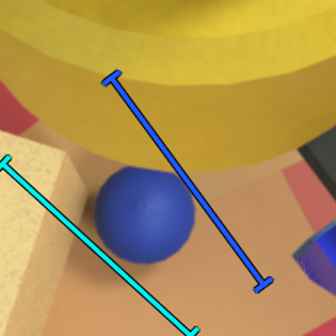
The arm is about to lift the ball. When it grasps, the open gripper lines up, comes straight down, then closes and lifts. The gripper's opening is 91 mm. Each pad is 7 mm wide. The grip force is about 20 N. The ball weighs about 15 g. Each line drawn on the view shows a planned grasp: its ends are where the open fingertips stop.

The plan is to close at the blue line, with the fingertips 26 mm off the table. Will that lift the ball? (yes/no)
no
